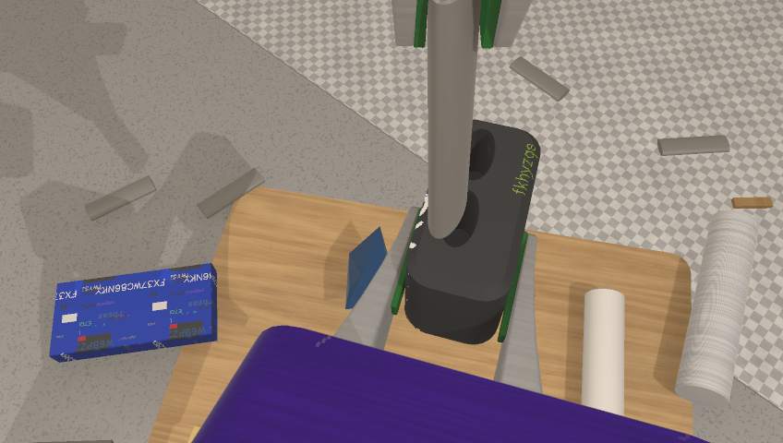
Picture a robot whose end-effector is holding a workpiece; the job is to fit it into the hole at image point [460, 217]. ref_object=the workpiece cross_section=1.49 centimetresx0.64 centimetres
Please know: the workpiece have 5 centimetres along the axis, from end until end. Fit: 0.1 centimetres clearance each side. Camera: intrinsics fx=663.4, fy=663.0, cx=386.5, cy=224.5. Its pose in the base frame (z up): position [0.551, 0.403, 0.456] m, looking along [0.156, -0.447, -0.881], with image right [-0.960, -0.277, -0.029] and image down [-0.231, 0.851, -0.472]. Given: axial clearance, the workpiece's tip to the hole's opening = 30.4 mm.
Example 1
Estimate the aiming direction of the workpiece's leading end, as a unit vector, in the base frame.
[-0.06, 0.13, -0.99]
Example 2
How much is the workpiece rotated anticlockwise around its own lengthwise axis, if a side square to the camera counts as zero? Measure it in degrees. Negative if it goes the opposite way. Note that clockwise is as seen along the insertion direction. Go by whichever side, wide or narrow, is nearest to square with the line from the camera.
-13.7
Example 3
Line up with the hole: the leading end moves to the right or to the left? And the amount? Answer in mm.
3 mm right
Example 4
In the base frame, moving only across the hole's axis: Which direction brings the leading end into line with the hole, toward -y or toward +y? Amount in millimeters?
18 mm -y
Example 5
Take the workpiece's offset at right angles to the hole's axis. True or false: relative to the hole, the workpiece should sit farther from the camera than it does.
True
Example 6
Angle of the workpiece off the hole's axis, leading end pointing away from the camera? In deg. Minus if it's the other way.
-4.4
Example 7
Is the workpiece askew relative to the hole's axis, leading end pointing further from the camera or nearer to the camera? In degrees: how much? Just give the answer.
4.4° nearer
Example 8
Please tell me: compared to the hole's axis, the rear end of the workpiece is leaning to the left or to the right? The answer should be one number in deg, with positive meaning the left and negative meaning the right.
3.3
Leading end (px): (447, 208)
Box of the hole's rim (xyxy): [441, 189, 479, 247]
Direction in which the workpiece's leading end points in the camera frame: [0.05, 0.59, 0.80]
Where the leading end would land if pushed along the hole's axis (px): (438, 281)
